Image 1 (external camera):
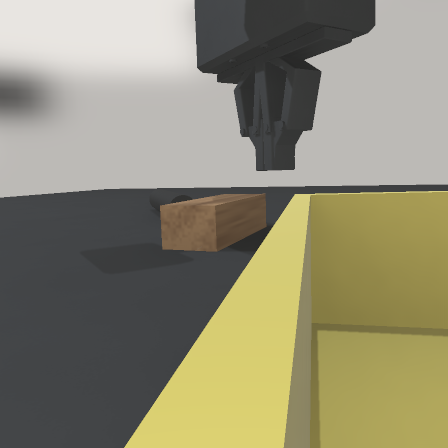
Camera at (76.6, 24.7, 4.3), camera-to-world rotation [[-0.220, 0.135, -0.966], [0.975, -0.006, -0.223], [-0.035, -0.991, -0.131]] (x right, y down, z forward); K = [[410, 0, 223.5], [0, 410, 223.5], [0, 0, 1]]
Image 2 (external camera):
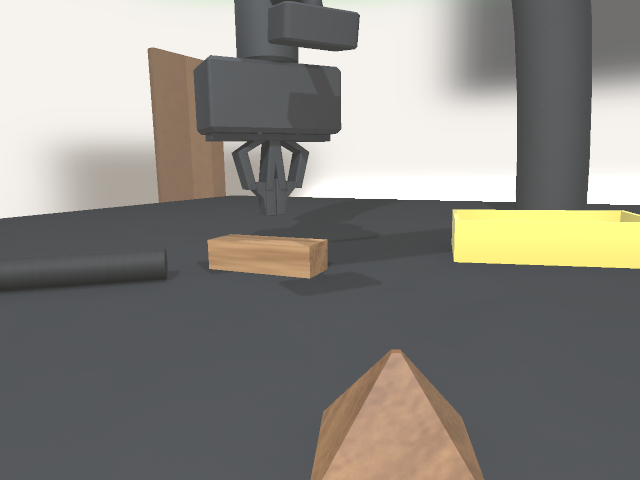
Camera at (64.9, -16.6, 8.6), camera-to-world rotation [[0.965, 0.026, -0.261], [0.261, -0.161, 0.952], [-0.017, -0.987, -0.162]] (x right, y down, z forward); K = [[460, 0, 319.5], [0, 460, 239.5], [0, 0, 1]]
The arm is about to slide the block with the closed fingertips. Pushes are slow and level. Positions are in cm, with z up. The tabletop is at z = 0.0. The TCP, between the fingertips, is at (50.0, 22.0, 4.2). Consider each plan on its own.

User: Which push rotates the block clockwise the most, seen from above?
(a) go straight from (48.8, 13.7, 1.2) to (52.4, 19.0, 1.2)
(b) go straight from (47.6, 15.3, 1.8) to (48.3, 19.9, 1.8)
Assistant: (b)

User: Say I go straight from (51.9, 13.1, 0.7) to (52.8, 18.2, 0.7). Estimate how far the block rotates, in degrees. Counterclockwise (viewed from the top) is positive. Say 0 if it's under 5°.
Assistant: 38

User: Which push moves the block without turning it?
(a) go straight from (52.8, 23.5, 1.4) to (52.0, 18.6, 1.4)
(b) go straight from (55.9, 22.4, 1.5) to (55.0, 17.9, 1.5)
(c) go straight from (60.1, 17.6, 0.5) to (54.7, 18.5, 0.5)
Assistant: (c)

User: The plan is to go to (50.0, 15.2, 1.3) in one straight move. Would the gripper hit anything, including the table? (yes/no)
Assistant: yes

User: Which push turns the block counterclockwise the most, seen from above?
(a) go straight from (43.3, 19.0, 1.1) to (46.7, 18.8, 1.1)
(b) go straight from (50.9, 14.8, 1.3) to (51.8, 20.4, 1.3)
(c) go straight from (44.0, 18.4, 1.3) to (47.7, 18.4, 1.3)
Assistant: (b)
